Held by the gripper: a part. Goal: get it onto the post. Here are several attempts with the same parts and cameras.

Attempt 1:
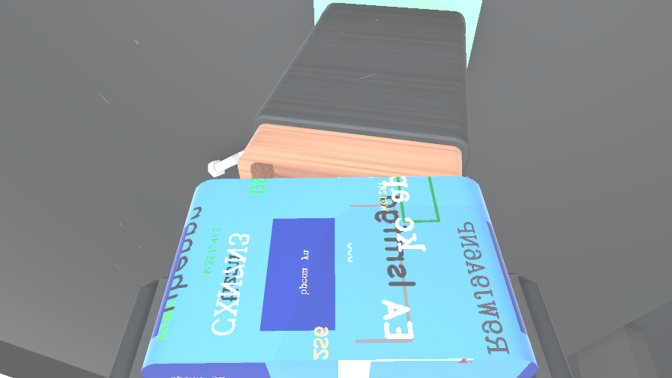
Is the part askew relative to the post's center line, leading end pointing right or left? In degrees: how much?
Left, 13°
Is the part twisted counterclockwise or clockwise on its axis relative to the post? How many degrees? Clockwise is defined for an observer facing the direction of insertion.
0°
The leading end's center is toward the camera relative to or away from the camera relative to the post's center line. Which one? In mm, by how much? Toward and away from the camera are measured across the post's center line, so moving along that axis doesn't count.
Toward, 2.7 mm
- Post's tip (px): (344, 199)
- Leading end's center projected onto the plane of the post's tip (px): (344, 189)

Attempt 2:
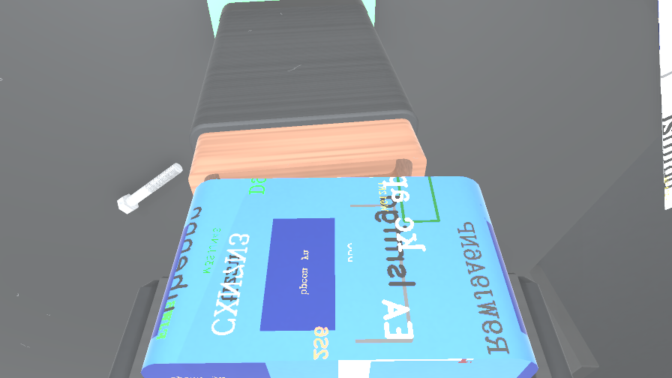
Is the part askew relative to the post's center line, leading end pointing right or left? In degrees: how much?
Right, 6°
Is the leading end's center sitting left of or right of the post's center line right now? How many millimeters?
Right, 4.5 mm
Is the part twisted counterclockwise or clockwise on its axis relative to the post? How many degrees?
0°
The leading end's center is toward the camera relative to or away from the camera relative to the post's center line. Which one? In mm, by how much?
Away, 1.0 mm
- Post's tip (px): (311, 192)
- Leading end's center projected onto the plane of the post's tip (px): (334, 193)

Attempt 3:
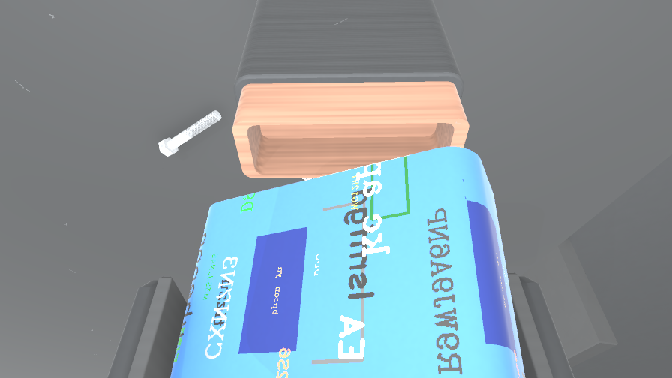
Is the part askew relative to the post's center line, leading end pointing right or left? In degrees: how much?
Right, 4°
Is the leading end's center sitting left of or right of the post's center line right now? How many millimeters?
Left, 1.8 mm
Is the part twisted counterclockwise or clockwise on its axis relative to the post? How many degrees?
Counterclockwise, 26°
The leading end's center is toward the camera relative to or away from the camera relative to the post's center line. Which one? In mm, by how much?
Away, 2.0 mm
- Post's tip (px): (350, 150)
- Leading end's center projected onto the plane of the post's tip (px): (341, 158)
